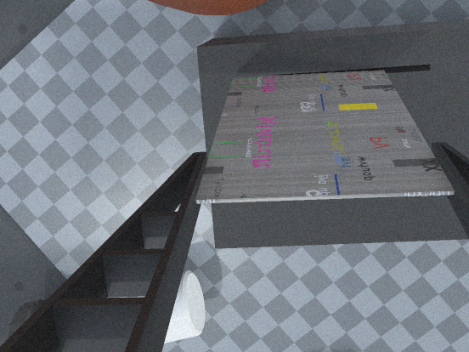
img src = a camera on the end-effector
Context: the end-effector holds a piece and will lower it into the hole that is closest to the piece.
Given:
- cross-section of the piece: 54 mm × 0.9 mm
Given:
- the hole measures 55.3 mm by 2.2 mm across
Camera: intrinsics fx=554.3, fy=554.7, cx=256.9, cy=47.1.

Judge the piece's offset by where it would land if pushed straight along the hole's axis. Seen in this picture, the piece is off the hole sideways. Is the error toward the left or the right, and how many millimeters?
Toward the left, 15.8 mm
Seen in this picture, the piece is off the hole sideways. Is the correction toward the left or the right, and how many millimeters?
Toward the right, 15.8 mm
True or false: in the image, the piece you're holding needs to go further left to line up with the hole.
False
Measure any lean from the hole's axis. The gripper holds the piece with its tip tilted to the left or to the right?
The tip is tilted to the left.
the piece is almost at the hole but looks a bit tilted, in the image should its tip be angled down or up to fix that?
its tip should be angled down.
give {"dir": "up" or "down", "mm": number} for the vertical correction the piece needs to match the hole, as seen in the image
{"dir": "up", "mm": 0.6}
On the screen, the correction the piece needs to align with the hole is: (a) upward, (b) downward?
(a) upward
